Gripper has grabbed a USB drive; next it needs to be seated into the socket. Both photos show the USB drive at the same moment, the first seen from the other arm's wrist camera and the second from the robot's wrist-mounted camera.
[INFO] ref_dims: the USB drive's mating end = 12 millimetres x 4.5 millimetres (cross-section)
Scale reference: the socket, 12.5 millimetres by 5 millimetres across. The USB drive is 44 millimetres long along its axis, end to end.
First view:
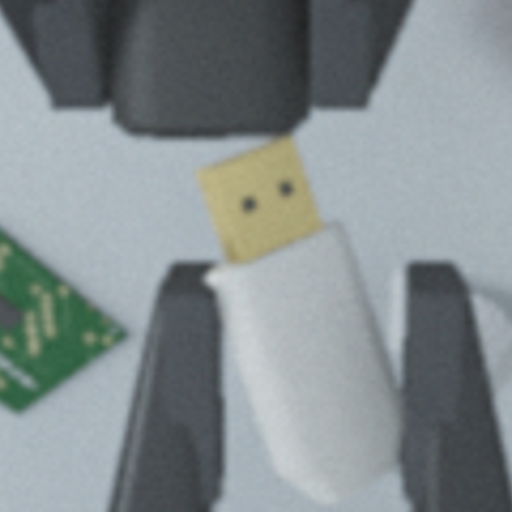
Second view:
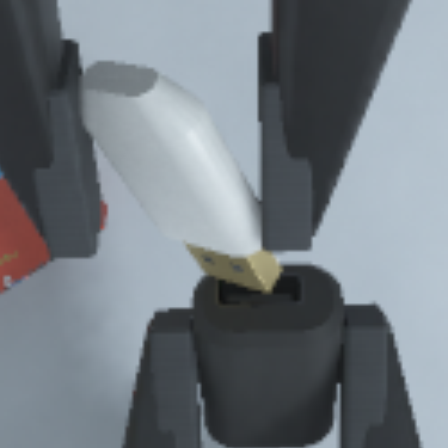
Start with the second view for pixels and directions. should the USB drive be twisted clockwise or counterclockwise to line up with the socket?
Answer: counterclockwise

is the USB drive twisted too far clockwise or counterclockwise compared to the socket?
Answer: clockwise

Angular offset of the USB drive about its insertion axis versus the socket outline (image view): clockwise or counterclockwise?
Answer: clockwise

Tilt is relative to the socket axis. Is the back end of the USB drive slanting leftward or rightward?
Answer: It slants leftward.

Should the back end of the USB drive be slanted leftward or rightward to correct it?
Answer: It should be slanted rightward.

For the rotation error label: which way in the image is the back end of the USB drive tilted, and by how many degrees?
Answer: Left, 19°

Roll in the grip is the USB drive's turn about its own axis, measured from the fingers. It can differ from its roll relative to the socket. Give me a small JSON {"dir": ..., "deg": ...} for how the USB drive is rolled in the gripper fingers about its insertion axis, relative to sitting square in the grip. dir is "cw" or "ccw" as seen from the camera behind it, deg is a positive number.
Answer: {"dir": "cw", "deg": 31}

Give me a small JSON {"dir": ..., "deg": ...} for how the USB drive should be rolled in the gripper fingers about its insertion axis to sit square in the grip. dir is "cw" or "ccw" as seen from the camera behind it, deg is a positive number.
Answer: {"dir": "ccw", "deg": 31}

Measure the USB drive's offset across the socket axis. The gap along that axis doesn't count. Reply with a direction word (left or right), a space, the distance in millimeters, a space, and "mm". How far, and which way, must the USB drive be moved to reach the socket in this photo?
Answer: right 2.4 mm

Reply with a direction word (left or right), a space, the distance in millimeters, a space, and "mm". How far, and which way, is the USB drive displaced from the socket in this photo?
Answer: left 2.4 mm

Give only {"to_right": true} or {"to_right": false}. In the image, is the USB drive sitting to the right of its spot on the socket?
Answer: {"to_right": false}

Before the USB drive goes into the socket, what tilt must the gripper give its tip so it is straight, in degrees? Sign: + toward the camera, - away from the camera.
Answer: +3°

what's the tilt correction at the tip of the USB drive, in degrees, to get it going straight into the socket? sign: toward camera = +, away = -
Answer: +3°

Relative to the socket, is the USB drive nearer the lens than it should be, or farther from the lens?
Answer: Farther
